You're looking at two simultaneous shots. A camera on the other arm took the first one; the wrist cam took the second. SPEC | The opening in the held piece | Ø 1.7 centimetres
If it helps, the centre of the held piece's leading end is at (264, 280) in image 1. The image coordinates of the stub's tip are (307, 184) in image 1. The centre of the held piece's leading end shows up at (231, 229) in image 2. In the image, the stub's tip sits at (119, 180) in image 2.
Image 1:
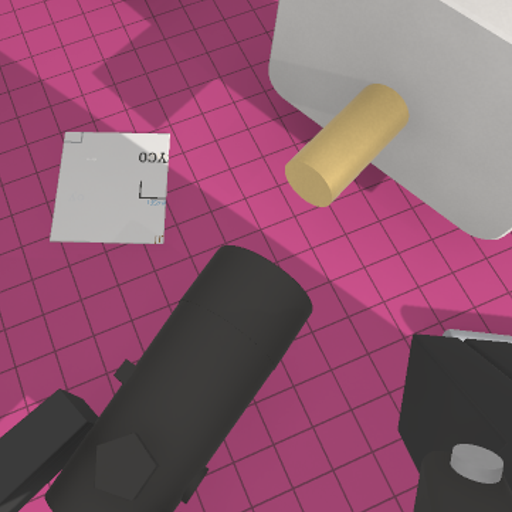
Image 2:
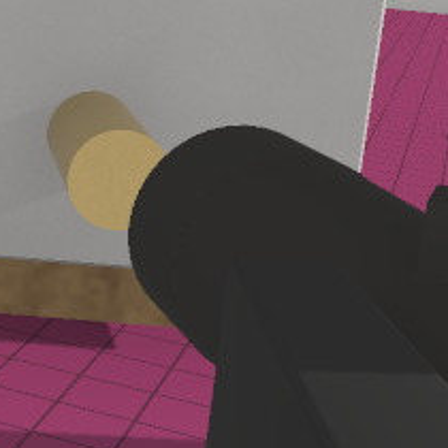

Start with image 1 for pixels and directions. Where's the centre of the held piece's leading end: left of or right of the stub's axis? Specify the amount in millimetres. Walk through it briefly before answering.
Leading end at (264, 280), stub at (307, 184)
Gap along the axis ≈ 28.9 mm
Pushed straight on, it lands at (338, 203)
Its miss has a component of 35.2 px right
Scale that way ≈ 3.82 px/mm
Offset = 35.2 / 3.82 = 9.2 mm
Final answer: 9.2 mm right
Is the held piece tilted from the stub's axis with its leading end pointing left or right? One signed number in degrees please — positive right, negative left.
-8
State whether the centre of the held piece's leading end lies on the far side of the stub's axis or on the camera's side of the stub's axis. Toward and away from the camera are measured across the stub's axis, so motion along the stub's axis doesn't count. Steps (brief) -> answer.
Image 1: leading end at (264, 280), stub at (307, 184)
Image 2: leading end at (231, 229), stub at (119, 180)
Let g be the gap along the axis, d the offset away from image 1's camera, and s the offset to the right in image 1
s ≈ 9.2 mm
In image 1 it looks 23.5 mm out along the axis: 0.88 g + 0.48 d - 0.02 s = 23.5
In image 2 it looks 8.8 mm across the axis (right is positive): -0.73 d + 0.68 s = 8.8
Solving: g = 28.8 mm, d = -3.5 mm
Final answer: camera's side
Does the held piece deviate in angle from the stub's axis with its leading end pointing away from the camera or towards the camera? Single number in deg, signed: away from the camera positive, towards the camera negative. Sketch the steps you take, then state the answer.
If it were straight, the held piece would be seen about 72° from end-on
It's seen about 71° from end-on
Its rear end leans 72 - 71 = 1° towards the camera, so its leading end points away from the camera
Final answer: 1
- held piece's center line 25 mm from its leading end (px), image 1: (205, 364)
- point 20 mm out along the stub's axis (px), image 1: (258, 234)
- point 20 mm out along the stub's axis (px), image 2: (142, 217)
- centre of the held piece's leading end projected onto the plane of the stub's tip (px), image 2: (185, 174)
